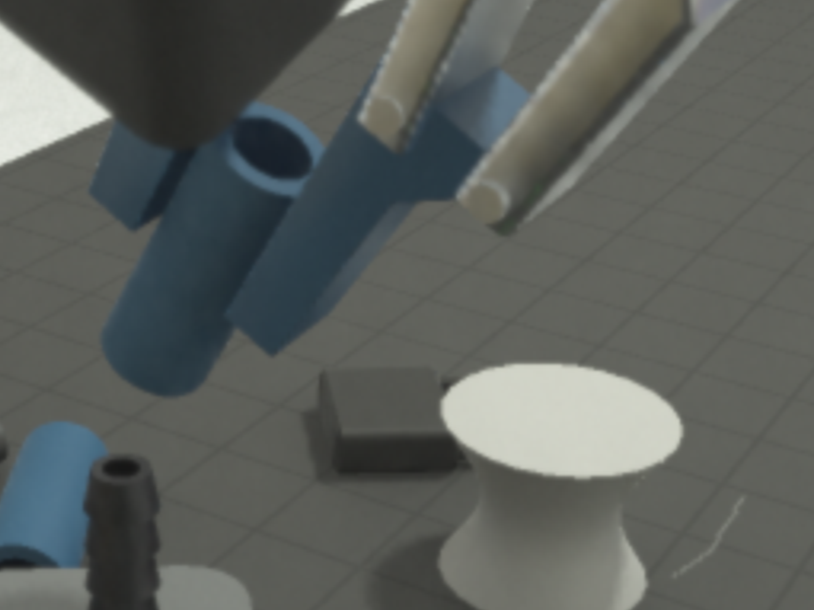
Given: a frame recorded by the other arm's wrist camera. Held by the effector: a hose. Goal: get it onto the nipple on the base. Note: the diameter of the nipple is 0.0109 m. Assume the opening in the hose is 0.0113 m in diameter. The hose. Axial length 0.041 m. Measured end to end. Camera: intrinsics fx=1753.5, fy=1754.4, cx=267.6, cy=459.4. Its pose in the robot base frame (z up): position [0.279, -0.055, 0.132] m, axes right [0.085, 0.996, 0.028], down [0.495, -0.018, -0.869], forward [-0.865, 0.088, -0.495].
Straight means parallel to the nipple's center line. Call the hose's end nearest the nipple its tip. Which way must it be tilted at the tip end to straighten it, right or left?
right
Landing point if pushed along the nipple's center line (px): (154, 421)

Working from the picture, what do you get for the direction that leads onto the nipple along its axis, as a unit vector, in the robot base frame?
[0.00, 0.00, -1.00]
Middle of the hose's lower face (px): (154, 353)
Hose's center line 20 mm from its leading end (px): (208, 259)

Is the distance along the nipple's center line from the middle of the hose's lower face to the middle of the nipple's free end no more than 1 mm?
No
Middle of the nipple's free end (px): (121, 468)
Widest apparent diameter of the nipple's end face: 61 px
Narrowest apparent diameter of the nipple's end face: 30 px

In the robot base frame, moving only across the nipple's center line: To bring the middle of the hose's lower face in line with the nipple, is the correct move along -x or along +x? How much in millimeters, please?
13.3 mm +x
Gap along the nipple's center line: 11.1 mm
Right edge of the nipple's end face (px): (151, 467)
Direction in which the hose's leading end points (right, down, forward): [-0.41, 0.58, 0.70]

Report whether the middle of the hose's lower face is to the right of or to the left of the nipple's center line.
Right

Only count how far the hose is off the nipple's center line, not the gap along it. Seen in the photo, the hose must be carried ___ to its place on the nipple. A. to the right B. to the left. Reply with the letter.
B

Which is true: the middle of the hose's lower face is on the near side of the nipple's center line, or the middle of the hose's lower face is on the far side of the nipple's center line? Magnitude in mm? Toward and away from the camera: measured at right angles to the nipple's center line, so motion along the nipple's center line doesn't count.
13.4 mm to the far side

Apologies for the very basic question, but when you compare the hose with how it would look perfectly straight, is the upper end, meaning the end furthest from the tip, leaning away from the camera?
No
